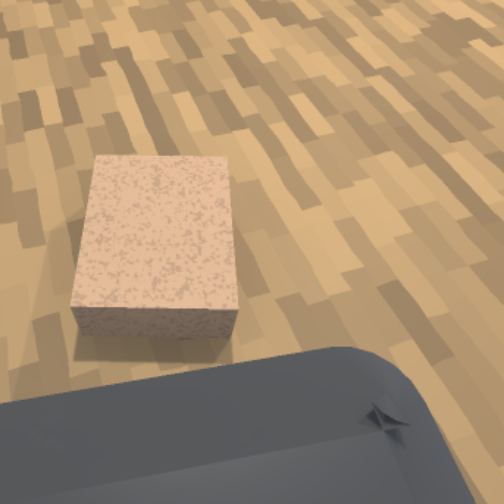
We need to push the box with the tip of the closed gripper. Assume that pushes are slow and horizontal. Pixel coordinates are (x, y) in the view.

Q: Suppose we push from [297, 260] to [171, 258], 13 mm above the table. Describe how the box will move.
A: It slides, and turns clockwise by about 15° (seen from above).
